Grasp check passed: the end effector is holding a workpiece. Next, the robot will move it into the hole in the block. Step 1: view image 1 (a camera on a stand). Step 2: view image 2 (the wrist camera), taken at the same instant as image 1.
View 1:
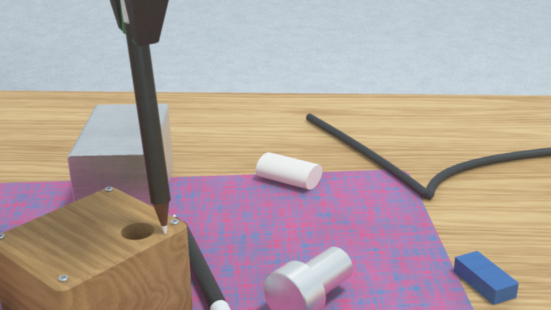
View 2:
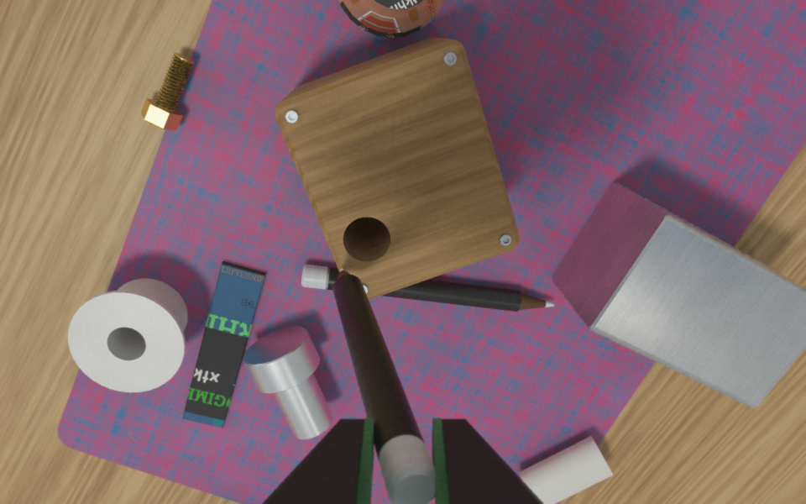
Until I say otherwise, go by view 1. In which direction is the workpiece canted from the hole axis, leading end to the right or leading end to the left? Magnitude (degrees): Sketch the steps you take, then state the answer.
Leading end at (165, 233)
50 mm back along its center line: (151, 134)
If it were straight, that would be at (156, 138)
The difference has a component of 5.1 px to the left
At about 2.21 px/mm, that's 5.1 / 2.21 = 2.3 mm
Its rear end leans asin(2.3 / 50) = 3° that way, so its leading end points to the right
Answer: 3° right
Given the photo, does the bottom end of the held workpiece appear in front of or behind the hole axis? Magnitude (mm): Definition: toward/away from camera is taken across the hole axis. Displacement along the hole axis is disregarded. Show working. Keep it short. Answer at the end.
View 1: leading end at (165, 233), hole at (137, 231)
View 2: leading end at (341, 269), hole at (366, 239)
Let g be the gap along the axis, d the offset away from view 1's camera, and s the offset to the right in view 1
s ≈ 13.0 mm
In view 1 it looks -2.6 mm out along the axis: 0.86 g + 0.5 d - 0.01 s = -2.6
In view 2 it looks -9.0 mm across the axis (right is positive): 0.95 d - 0.31 s = -9.0
Solving: g = 0.2 mm, d = -5.2 mm
Answer: 5.2 mm in front
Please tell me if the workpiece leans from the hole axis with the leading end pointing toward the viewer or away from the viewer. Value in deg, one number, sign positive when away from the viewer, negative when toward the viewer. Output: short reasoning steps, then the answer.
Leading end at (165, 233)
50 mm back along its center line: (151, 134)
If it were straight, that would be at (156, 138)
The difference has a component of 5.9 px away from the viewer
At about 0.87 px/mm, that's 5.9 / 0.87 = 6.8 mm
Its rear end leans asin(6.8 / 50) = 8° that way, so its leading end points toward the viewer
Answer: -8
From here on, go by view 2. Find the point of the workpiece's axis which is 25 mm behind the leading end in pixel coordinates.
(351, 298)
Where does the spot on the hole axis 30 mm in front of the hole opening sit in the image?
(367, 271)
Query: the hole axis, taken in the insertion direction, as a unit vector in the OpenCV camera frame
[-0.06, -0.34, 0.94]
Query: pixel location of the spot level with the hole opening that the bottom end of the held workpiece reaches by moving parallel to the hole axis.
(341, 269)
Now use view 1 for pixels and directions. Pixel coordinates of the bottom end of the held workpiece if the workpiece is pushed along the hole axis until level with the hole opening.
(165, 233)
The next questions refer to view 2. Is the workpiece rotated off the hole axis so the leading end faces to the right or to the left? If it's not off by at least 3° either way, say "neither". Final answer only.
Left
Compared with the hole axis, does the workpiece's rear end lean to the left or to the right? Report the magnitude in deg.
8° right
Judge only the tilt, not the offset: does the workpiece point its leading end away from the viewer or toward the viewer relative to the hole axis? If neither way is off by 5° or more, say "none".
none
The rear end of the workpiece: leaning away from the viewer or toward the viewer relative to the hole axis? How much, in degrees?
1° toward
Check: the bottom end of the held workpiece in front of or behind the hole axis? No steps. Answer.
Behind
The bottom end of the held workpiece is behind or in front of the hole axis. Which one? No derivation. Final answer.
Behind
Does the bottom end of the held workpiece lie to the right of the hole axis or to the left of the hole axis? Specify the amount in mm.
8.3 mm left
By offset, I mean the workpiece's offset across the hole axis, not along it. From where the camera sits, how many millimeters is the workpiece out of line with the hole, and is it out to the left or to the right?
8.3 mm, to the left
